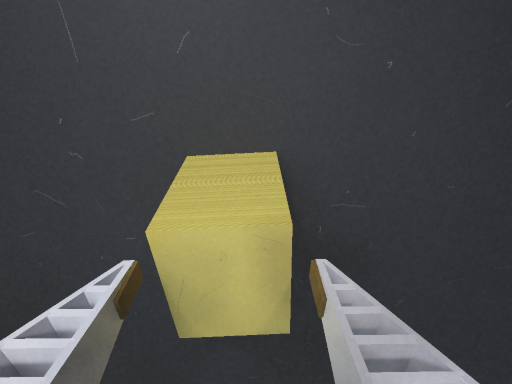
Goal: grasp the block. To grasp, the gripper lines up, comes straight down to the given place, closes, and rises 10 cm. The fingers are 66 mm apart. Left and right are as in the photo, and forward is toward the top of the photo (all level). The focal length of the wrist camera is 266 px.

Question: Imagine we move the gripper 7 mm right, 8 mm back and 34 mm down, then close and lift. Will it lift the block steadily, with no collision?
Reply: No

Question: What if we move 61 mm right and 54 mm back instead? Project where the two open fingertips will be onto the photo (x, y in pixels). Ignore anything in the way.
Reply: [288, 347] and [420, 346]

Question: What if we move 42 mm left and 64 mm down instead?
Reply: [108, 190] and [219, 190]

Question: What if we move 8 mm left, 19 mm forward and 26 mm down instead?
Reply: [135, 193] and [284, 192]

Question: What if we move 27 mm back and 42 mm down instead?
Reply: [177, 248] and [291, 248]
